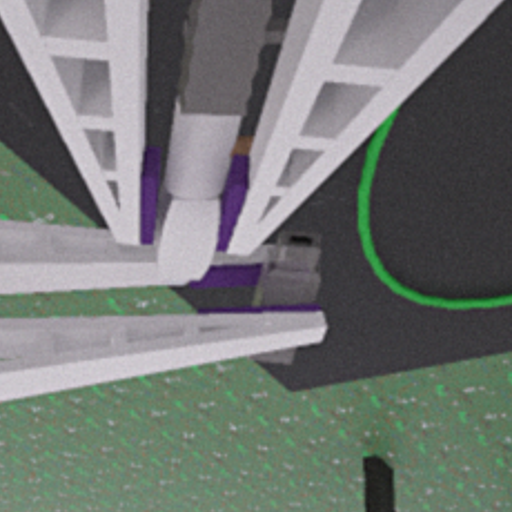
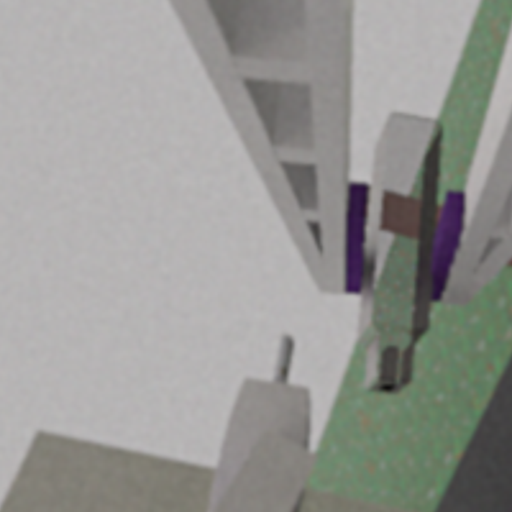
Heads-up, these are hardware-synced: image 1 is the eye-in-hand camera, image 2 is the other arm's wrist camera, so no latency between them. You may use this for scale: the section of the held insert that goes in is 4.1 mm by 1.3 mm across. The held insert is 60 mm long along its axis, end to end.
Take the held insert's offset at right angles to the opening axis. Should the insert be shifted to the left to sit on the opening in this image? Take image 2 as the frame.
No
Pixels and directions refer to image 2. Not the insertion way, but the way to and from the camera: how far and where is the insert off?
26.5 mm too close to the camera
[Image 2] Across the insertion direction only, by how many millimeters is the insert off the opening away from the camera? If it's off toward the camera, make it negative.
-26.5 mm
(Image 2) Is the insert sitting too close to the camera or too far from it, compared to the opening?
Too close
